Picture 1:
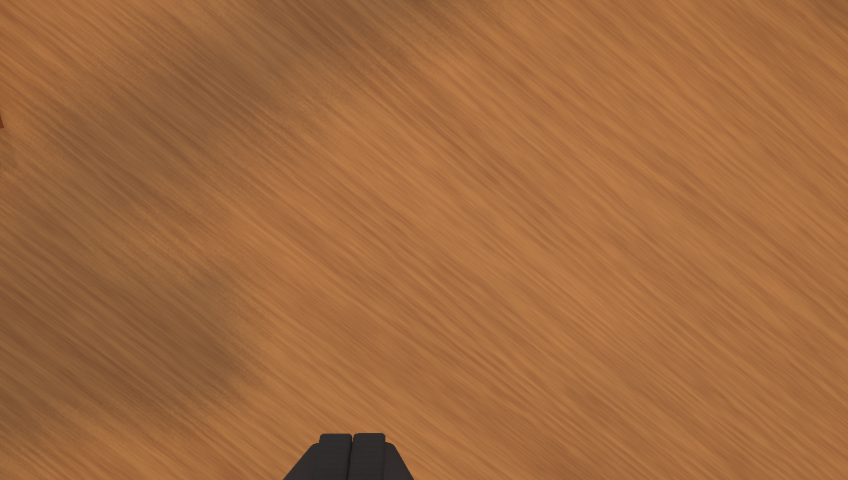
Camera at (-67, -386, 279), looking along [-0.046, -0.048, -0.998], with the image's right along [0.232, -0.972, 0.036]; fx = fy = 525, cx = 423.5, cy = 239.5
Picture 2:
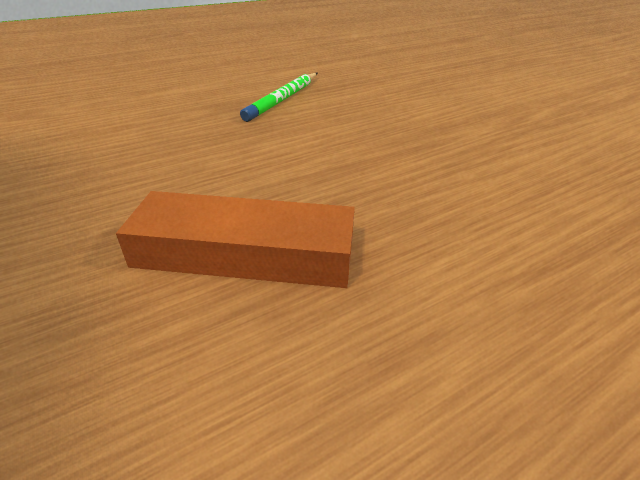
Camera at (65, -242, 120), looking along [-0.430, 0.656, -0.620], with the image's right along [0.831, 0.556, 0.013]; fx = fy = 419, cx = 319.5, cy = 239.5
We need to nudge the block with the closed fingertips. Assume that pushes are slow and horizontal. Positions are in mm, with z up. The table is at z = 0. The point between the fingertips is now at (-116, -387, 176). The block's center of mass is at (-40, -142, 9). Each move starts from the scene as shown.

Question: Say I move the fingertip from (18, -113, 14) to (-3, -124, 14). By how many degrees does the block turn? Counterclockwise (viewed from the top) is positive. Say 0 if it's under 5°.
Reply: 0

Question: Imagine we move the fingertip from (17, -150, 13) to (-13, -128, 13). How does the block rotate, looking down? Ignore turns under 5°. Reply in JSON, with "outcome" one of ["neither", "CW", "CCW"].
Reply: {"outcome": "CCW"}
